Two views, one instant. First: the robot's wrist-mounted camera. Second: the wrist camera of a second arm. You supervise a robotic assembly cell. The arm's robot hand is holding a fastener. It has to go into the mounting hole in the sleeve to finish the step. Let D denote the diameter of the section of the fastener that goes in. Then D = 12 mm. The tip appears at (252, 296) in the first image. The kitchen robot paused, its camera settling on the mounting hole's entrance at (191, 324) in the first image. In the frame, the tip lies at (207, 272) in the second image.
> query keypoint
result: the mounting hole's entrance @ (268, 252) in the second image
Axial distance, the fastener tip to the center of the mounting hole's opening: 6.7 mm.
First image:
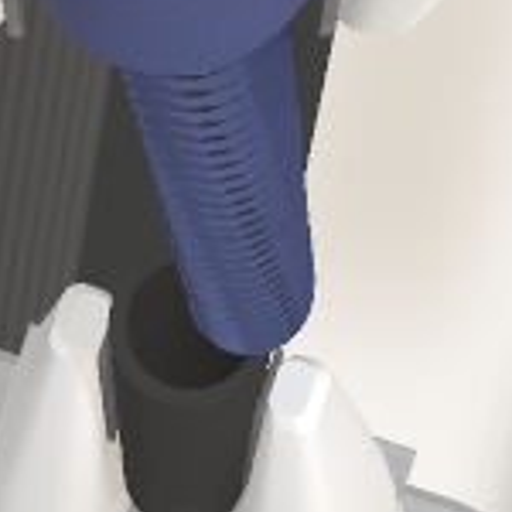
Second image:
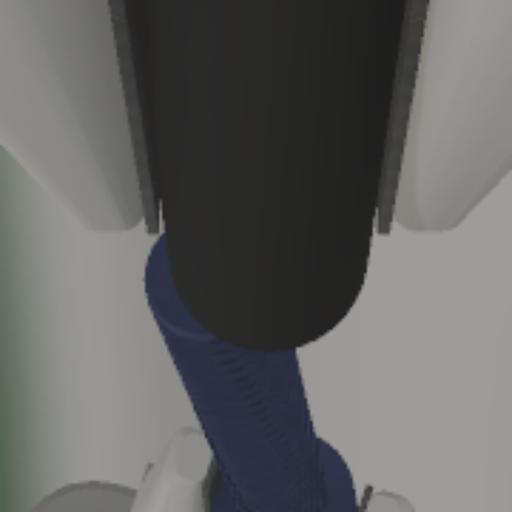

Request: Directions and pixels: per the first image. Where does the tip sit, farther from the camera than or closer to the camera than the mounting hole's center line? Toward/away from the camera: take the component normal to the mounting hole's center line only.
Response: Farther

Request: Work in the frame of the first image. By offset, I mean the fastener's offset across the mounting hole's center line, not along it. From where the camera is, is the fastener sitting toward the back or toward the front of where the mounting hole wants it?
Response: back

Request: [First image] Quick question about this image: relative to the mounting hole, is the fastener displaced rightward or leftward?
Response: It's displaced rightward.
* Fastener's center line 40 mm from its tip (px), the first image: (205, 52)
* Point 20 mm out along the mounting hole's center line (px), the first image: (194, 236)
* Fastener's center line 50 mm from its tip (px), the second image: (279, 489)
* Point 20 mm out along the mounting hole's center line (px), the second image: (268, 364)
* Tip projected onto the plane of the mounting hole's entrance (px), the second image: (203, 229)
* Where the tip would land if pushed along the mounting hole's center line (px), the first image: (249, 323)

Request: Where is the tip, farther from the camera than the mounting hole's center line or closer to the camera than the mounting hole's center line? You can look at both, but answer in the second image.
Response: Farther
